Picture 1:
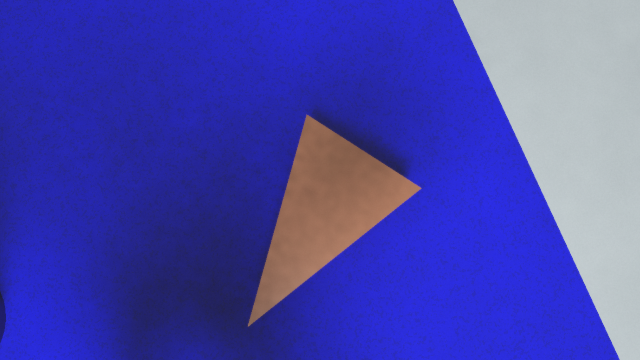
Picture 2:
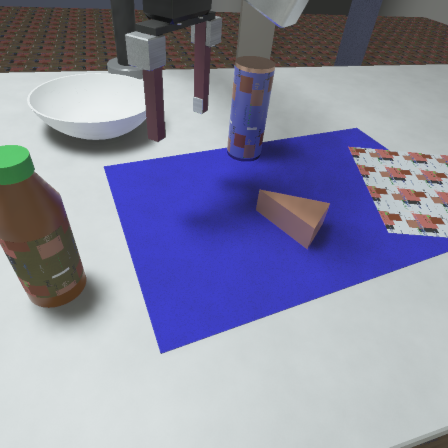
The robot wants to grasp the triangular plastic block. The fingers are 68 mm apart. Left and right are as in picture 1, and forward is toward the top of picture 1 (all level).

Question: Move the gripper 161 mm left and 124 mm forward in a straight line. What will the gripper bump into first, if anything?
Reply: The can
